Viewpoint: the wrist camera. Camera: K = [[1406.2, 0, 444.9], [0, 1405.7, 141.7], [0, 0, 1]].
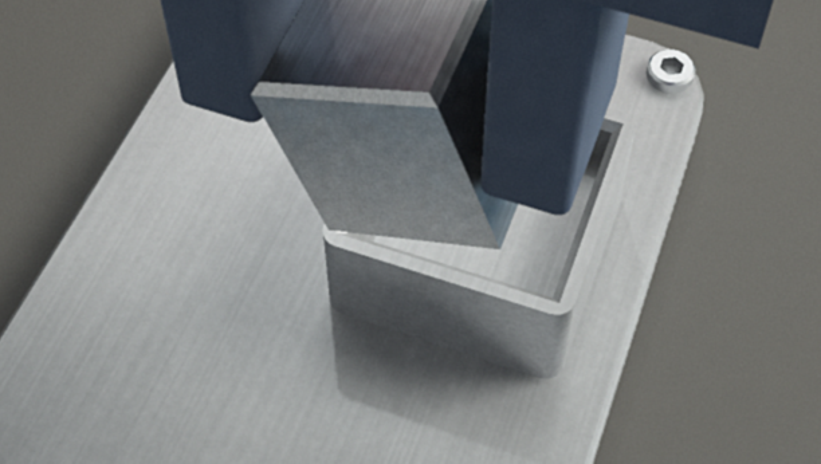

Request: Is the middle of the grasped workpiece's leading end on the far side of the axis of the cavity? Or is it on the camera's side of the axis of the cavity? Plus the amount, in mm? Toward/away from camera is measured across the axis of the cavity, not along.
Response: Camera's side, 14.7 mm
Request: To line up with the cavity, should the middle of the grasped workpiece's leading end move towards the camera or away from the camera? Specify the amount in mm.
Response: Away, 14.7 mm
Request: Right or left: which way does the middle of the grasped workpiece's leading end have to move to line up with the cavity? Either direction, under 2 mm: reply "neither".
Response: Right
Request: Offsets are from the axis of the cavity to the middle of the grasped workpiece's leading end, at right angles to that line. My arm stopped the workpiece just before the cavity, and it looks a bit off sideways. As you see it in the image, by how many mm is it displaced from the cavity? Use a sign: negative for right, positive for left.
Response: +3.8 mm
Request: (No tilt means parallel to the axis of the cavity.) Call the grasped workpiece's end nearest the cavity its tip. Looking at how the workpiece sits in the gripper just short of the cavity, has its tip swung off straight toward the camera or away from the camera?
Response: Its tip has swung 5° toward the camera.
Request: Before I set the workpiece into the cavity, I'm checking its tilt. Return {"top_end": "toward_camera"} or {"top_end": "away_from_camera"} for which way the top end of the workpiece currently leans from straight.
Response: {"top_end": "away_from_camera"}
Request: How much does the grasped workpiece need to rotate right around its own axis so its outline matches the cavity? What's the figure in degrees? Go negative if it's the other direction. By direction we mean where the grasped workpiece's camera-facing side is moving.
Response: 0
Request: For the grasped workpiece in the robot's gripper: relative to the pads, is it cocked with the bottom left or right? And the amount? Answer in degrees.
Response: Right, 19°
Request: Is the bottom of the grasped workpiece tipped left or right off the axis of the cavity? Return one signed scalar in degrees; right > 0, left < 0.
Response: 18
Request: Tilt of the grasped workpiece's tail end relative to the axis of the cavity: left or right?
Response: Left
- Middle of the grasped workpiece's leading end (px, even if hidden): [447, 171]
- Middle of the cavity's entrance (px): [483, 176]
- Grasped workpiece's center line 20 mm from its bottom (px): [378, 20]
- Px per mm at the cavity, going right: 8.9
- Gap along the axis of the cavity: 21.2 mm
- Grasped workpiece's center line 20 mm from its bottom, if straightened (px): [451, 30]
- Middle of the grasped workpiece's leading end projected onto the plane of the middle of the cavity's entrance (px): [443, 286]
